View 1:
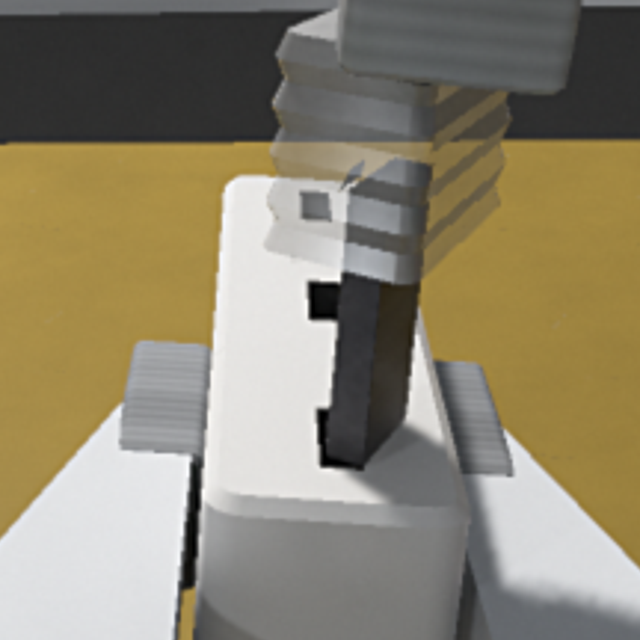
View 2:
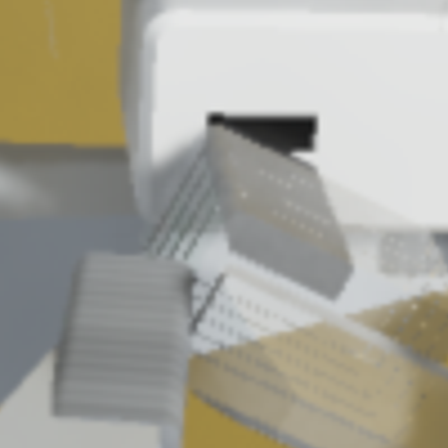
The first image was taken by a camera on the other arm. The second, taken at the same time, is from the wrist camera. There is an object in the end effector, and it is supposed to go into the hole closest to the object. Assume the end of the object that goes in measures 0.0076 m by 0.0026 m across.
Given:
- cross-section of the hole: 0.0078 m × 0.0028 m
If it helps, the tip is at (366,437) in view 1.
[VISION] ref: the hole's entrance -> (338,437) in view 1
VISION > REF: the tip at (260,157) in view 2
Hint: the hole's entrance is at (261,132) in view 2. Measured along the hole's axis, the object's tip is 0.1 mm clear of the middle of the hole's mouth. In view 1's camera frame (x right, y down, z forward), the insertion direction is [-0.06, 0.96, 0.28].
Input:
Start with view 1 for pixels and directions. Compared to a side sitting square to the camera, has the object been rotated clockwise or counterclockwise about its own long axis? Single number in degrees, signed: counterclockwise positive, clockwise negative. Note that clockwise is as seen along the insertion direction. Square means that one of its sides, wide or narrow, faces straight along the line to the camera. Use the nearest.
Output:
-20
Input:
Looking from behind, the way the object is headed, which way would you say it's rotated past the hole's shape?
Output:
Clockwise.
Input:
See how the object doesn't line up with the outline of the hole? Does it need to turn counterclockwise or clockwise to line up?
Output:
counterclockwise
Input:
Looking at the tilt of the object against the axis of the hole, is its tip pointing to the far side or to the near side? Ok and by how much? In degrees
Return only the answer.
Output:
0°
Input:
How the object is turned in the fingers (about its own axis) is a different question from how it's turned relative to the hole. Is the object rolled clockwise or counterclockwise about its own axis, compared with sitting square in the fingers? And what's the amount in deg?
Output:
Clockwise, 25°
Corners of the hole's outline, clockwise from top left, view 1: (315,407), (356,409), (364,471), (319,467)
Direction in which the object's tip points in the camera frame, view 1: [-0.06, 0.96, 0.28]
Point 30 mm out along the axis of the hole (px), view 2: (322,317)
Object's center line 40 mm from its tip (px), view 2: (347,433)
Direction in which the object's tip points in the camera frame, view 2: [-0.11, -0.24, 0.96]
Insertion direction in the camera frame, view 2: [-0.11, -0.24, 0.96]
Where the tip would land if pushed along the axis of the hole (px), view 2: (259,156)
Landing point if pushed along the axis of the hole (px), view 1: (366,439)
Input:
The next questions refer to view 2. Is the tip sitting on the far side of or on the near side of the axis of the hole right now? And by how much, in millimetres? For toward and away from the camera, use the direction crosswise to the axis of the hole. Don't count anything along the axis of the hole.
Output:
Far side, 1.7 mm
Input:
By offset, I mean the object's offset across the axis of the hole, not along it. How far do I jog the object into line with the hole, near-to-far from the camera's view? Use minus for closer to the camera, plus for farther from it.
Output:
-1.7 mm
